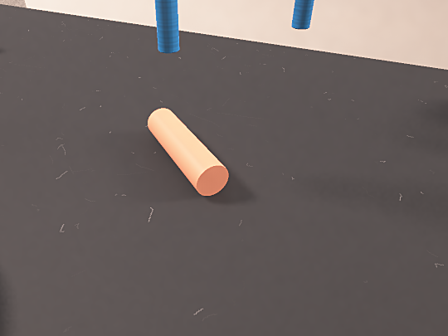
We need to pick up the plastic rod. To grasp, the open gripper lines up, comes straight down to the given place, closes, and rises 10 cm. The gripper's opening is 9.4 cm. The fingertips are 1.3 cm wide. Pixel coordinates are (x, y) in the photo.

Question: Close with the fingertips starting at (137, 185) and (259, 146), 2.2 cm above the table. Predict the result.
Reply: It slips out of the fingers as they lift.
